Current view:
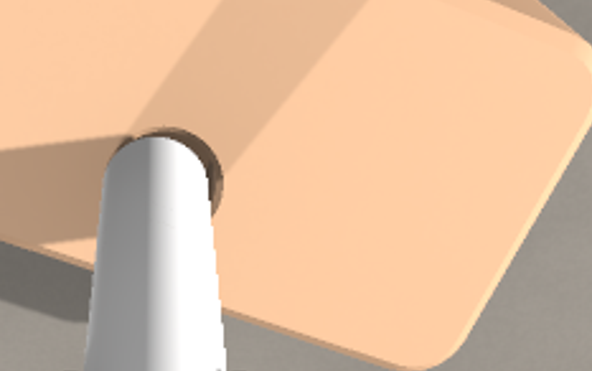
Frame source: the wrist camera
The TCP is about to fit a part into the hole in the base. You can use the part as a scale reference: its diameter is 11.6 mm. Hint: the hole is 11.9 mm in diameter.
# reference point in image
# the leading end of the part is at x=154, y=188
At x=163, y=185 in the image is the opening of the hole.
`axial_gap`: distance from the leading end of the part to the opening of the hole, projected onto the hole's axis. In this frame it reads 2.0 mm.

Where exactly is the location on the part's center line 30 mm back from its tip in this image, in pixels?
x=154, y=313
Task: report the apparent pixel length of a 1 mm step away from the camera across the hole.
8.5
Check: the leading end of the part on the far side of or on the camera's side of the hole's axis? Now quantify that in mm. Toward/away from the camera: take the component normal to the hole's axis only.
0 mm
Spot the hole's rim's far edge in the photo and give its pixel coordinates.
x=163, y=235
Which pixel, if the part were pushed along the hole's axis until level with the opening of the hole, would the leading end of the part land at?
x=155, y=181
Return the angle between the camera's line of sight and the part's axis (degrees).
21 degrees
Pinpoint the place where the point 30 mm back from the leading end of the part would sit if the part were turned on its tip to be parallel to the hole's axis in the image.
x=153, y=313
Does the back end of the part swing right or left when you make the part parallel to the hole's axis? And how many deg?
0 degrees
